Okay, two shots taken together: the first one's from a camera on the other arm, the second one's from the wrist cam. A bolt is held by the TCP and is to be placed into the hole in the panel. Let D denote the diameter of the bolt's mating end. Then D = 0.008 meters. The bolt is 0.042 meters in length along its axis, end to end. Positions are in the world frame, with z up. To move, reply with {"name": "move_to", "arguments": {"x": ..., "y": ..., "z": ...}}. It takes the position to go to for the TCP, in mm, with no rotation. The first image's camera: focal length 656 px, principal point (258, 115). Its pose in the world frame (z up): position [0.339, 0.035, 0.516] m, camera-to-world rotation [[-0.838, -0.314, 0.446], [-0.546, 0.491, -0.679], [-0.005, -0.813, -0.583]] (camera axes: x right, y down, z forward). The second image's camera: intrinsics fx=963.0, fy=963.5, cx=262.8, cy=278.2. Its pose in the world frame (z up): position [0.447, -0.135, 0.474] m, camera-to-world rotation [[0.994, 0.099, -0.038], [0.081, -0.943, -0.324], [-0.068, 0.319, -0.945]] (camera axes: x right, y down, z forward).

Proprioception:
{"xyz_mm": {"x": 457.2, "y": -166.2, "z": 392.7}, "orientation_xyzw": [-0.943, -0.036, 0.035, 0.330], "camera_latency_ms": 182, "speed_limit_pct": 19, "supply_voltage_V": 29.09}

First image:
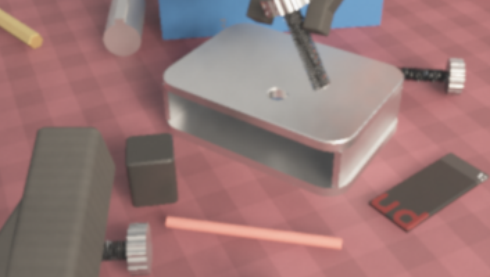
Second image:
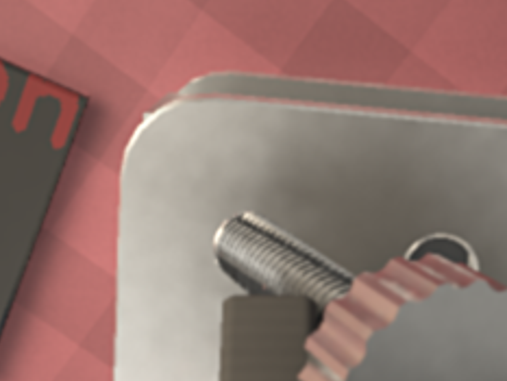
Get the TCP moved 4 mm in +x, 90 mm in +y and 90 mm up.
{"name": "move_to", "arguments": {"x": 461.2, "y": -76.2, "z": 482.7}}

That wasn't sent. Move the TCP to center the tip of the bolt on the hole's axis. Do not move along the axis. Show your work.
Now at {"x": 457.2, "y": -166.2, "z": 392.7}
Move by {"x": 24.7, "y": -5.8, "z": 0.0}
x: 457.2 + 24.7 = 481.9
y: -166.2 - 5.8 = -172.0
z: 392.7 + 0.0 = 392.7
So: {"name": "move_to", "arguments": {"x": 481.9, "y": -172.0, "z": 392.7}}
